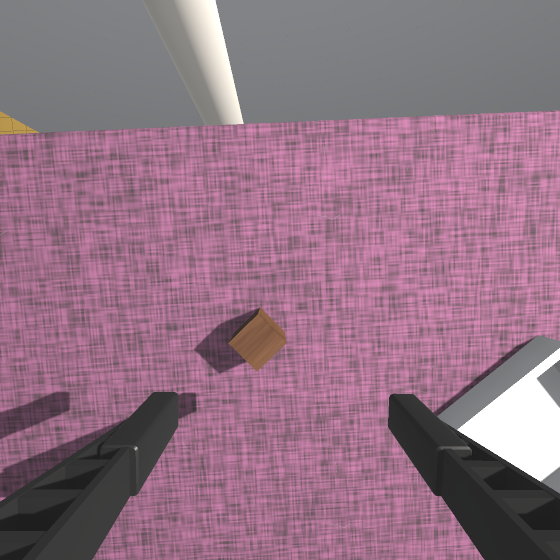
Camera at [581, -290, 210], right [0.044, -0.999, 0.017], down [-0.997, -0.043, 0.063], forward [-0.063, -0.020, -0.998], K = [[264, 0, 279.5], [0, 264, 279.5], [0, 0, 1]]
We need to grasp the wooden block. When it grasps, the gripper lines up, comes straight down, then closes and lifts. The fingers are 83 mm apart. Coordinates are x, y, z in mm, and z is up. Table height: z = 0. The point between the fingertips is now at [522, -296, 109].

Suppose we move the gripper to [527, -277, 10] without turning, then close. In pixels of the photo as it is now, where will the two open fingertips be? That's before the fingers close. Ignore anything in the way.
[201, 331] and [309, 333]

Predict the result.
It's held firmly, and lifts cleanly.

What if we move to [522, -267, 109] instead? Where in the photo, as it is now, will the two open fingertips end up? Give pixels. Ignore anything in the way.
[106, 407] and [317, 408]

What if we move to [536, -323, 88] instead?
[254, 359] and [428, 360]

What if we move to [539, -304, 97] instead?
[208, 358] and [397, 360]

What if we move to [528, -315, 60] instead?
[242, 355] and [385, 357]

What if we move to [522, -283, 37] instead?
[198, 349] and [323, 350]

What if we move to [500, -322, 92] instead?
[249, 437] and [426, 438]

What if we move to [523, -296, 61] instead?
[210, 363] and [353, 364]

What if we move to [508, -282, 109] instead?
[142, 443] and [350, 444]
